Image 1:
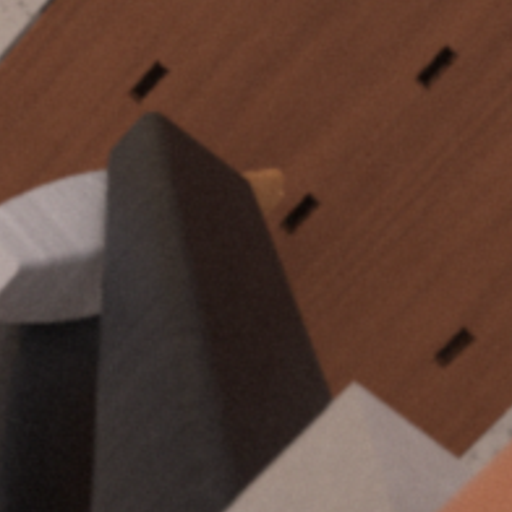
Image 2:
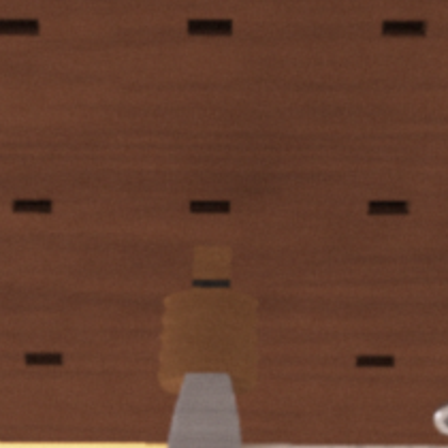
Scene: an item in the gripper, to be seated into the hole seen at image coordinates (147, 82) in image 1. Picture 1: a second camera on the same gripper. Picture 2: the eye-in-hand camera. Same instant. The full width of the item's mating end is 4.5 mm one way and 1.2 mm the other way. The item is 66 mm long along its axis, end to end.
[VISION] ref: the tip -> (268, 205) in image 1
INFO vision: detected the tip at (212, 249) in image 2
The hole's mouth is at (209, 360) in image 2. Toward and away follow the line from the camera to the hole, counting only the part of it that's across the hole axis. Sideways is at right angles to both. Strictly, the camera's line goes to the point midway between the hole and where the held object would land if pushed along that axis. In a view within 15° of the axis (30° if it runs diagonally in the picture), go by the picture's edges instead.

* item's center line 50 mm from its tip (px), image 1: (79, 245)
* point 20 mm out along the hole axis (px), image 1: (117, 124)
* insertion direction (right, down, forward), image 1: [0.17, -0.11, 0.98]
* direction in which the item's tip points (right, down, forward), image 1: [0.38, 0.12, 0.92]
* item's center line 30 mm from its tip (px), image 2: (205, 447)
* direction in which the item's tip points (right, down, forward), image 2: [0.03, -0.72, 0.69]
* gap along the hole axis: 4.2 mm
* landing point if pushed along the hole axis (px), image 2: (213, 235)
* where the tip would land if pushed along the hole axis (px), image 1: (270, 194)
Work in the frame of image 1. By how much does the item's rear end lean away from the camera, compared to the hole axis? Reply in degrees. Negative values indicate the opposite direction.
-6.9
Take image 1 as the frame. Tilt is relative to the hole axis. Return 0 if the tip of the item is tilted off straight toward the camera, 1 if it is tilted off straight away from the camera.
1
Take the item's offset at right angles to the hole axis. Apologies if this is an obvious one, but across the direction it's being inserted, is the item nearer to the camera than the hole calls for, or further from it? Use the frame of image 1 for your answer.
further
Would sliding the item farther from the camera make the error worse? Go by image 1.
Yes
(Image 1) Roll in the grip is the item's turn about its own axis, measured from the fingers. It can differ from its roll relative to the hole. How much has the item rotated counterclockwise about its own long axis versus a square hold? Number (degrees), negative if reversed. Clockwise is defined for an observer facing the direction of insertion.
0.5
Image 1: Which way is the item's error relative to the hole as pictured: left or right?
Right
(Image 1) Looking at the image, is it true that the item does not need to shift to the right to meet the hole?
Yes
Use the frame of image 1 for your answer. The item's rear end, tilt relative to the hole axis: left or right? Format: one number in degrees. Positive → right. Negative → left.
-16.5
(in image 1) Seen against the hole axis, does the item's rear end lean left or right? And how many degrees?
left, 16.5°
